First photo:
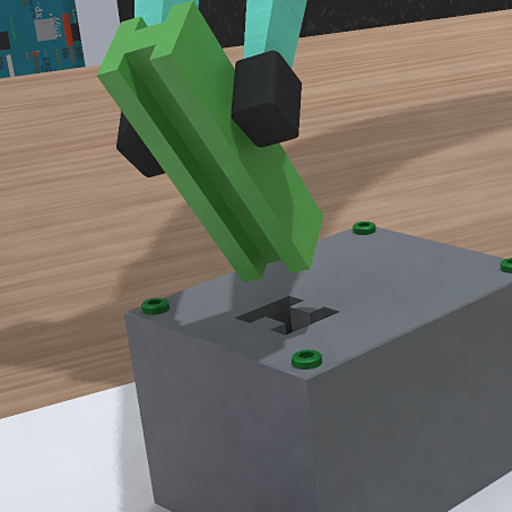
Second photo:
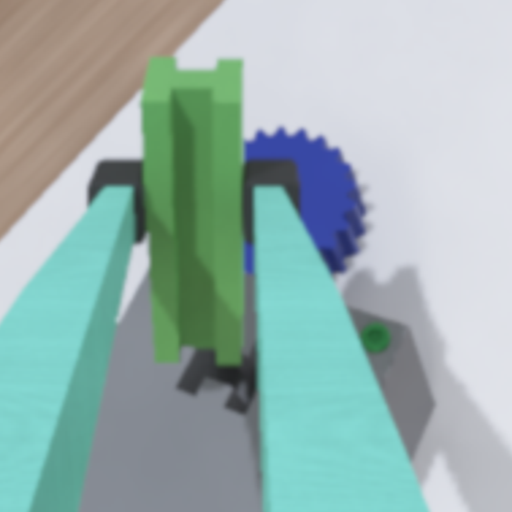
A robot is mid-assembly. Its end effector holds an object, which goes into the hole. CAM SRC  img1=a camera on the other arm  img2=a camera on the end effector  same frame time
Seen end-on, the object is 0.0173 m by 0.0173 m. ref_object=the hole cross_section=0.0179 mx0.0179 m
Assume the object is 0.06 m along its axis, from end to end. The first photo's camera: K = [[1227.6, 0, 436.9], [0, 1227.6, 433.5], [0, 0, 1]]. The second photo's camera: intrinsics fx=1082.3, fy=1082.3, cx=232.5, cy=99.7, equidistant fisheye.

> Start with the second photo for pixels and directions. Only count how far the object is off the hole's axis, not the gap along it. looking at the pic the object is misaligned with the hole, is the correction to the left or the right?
to the right
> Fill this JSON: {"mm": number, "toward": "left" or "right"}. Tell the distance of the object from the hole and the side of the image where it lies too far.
{"mm": 1.0, "toward": "left"}
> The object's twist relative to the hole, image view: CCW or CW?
CCW
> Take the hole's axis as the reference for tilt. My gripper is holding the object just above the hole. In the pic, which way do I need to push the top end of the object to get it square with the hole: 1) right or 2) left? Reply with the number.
2
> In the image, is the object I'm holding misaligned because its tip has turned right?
No
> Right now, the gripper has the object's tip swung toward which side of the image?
Left
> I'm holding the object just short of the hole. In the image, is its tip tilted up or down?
Down
